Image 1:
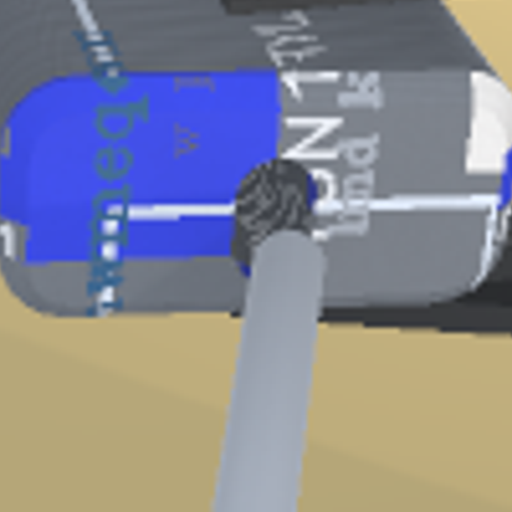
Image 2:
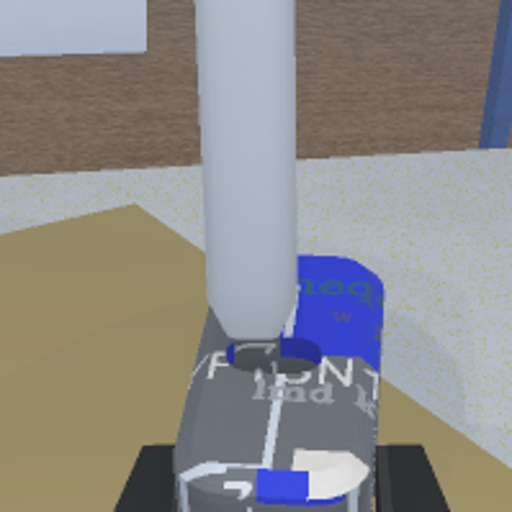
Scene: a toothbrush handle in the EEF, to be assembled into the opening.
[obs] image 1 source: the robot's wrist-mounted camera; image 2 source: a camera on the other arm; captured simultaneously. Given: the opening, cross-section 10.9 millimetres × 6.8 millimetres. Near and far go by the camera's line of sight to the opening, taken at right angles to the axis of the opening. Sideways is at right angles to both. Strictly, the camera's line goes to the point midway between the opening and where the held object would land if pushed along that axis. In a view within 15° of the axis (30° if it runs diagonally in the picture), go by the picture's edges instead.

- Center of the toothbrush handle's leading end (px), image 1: [288, 262]
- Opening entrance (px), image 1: [273, 221]
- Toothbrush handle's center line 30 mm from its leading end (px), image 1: [261, 457]
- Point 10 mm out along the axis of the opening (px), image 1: [302, 277]
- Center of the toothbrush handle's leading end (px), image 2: [253, 334]
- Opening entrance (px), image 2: [273, 354]
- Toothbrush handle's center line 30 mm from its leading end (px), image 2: [245, 48]
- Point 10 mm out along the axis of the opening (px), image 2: [272, 279]
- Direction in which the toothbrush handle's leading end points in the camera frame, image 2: [0.01, 0.90, 0.44]
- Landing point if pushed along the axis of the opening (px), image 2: [254, 357]
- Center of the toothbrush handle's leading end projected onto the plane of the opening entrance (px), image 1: [279, 245]
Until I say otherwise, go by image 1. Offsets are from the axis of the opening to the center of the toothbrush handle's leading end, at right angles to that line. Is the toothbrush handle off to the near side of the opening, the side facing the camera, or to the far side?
far
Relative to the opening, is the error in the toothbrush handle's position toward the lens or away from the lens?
Away from the lens
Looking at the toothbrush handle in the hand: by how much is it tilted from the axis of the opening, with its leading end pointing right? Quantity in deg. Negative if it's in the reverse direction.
16
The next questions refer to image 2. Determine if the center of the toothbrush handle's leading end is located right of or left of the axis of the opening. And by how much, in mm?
Left, 2.2 mm
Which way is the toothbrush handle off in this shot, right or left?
It's off to the left.
